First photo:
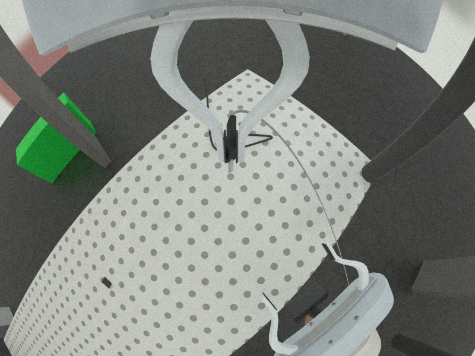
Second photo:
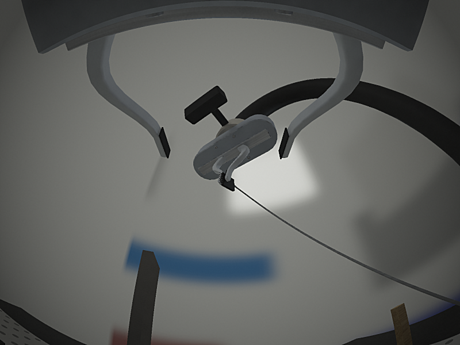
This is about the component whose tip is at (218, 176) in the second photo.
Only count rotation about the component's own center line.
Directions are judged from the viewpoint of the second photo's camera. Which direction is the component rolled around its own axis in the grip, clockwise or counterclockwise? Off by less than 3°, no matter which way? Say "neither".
Clockwise
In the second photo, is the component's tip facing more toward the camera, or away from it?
Toward
